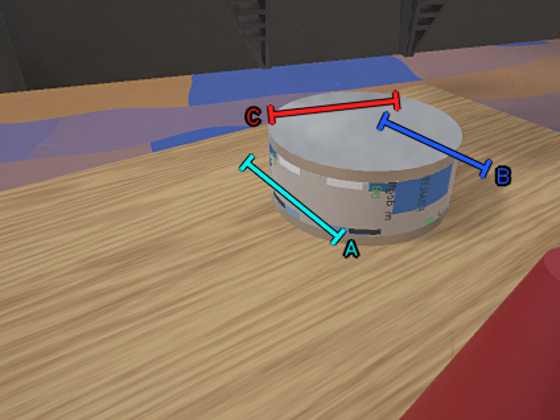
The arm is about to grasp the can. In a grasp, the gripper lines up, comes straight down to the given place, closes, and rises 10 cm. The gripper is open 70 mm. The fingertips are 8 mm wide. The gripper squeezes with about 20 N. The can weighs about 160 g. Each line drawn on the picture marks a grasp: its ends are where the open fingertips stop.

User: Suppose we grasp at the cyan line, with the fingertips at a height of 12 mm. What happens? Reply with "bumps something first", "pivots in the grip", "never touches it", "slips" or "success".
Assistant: slips
